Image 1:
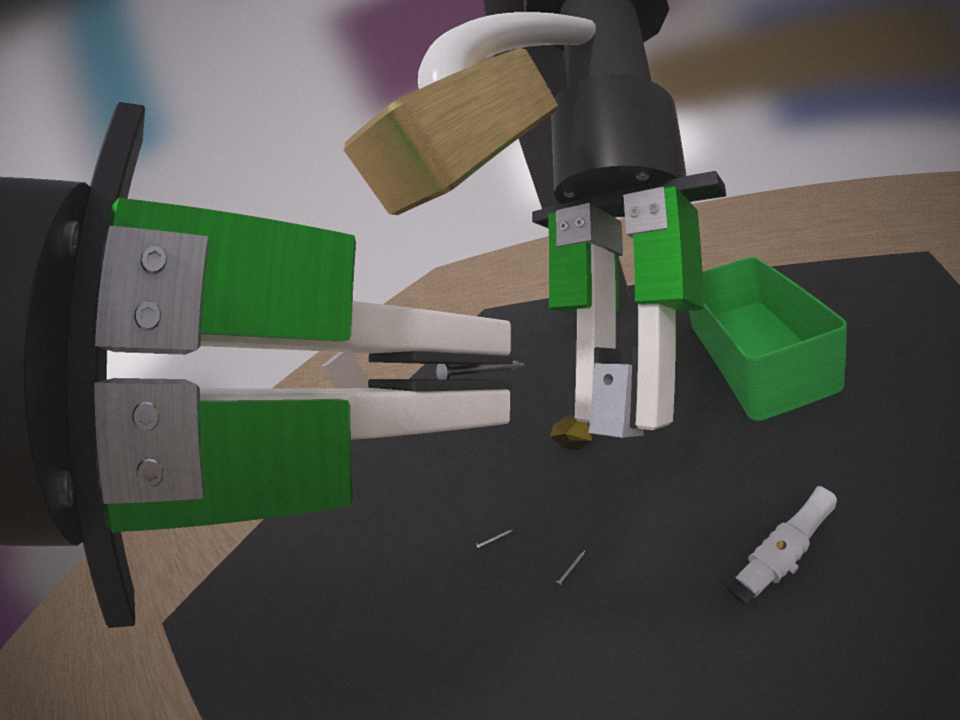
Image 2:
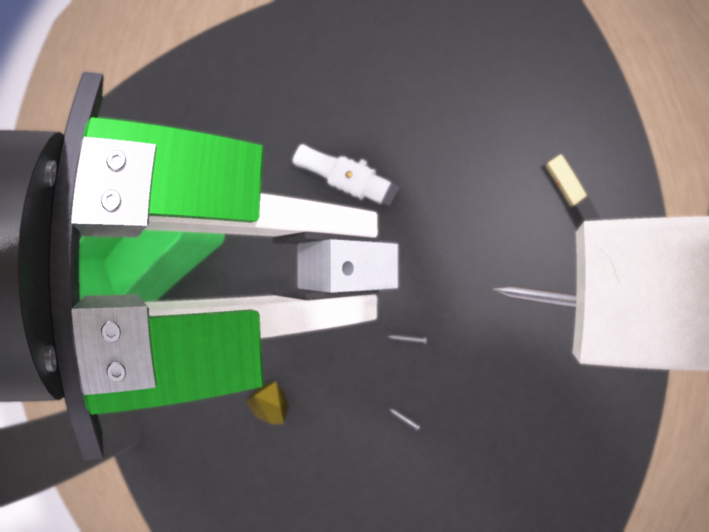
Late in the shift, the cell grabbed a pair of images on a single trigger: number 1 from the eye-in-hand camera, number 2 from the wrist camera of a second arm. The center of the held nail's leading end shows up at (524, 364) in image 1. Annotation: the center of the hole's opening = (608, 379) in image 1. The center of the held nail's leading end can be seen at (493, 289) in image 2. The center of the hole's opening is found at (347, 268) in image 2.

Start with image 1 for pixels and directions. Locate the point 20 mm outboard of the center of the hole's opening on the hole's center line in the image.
(580, 375)
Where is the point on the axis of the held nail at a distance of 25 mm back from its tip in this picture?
(454, 370)
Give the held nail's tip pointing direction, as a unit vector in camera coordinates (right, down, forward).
[0.79, -0.06, 0.61]
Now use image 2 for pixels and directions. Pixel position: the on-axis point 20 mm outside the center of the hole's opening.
(398, 268)
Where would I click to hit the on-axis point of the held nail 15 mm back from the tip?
(571, 300)
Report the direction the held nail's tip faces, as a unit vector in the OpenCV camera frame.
[-0.74, -0.10, 0.66]
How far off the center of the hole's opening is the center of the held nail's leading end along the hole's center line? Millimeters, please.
46 mm
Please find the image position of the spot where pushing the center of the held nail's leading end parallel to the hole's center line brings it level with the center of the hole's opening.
(344, 280)
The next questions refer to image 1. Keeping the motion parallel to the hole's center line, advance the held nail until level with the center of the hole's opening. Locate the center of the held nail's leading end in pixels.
(600, 376)
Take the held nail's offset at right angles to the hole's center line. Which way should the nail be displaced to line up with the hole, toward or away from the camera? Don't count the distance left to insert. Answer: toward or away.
toward
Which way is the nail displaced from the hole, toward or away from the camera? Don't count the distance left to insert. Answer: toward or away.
away
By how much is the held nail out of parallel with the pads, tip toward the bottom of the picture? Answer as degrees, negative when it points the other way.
-5.0
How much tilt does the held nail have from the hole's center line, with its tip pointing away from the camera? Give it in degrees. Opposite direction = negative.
-5.1
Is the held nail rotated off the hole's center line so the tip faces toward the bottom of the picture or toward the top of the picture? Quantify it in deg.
Up, 10.3 degrees
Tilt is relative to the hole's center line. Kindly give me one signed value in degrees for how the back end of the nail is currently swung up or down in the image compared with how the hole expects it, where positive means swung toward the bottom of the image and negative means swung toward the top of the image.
+10.3°
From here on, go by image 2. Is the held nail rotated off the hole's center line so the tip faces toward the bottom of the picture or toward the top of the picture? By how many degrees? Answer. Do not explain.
Up, 5.5 degrees
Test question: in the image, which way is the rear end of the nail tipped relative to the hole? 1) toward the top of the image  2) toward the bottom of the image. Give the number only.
2
